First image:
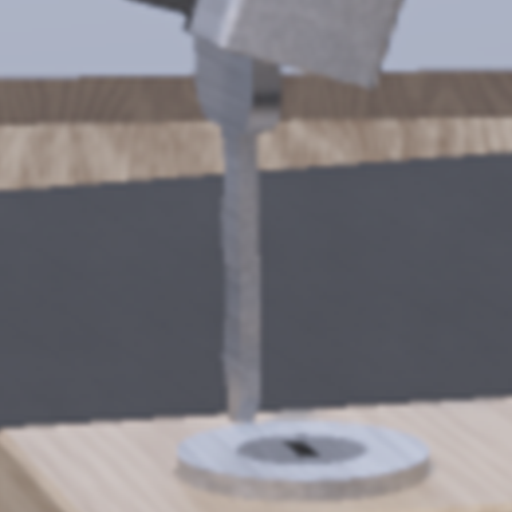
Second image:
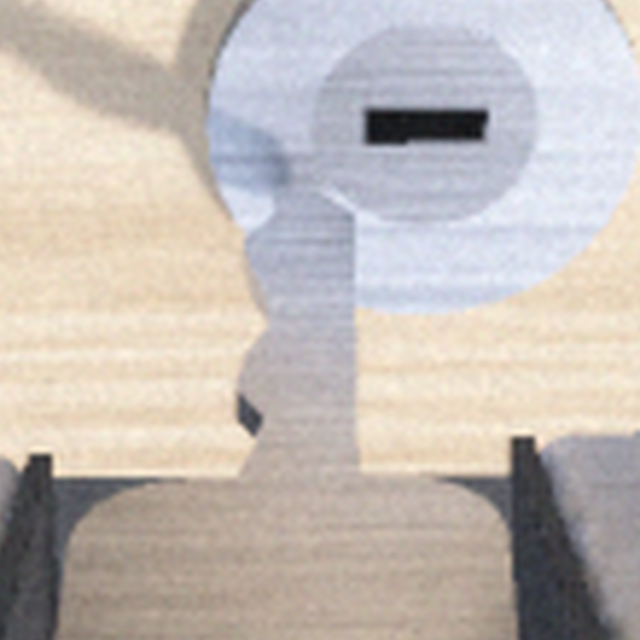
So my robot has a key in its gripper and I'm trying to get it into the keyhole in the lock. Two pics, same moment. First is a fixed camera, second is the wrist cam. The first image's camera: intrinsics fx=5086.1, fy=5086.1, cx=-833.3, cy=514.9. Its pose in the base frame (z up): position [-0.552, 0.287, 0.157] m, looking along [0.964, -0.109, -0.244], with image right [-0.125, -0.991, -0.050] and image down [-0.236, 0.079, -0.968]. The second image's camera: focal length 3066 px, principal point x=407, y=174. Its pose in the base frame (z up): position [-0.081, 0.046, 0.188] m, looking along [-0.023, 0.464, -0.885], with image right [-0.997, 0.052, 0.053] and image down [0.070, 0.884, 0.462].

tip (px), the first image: x=241, y=421
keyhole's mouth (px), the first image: x=302, y=449
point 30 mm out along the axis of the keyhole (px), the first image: x=303, y=146
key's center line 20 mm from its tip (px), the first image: x=239, y=222
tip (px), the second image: x=293, y=203
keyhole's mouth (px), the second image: x=425, y=125
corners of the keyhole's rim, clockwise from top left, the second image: x=364, y=108, x=487, y=107, x=486, y=143, x=363, y=143
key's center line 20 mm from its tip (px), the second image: x=291, y=395
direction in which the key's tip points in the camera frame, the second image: [-0.03, -0.47, 0.88]
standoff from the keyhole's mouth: 1.4 mm
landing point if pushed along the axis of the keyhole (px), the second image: x=293, y=192
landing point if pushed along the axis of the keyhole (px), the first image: x=241, y=435
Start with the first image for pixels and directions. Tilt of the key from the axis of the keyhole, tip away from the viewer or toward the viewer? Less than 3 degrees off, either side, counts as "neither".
neither
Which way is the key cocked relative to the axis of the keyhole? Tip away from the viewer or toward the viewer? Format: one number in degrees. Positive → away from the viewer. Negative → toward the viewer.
-1.3
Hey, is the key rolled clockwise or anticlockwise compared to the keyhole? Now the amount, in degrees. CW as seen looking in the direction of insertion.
1.7 degrees anticlockwise
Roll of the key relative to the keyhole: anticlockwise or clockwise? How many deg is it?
1.7 degrees anticlockwise
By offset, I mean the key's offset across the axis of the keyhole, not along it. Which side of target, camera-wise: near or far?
Far.
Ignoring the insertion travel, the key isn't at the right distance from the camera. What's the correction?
Bring it closer to the camera.
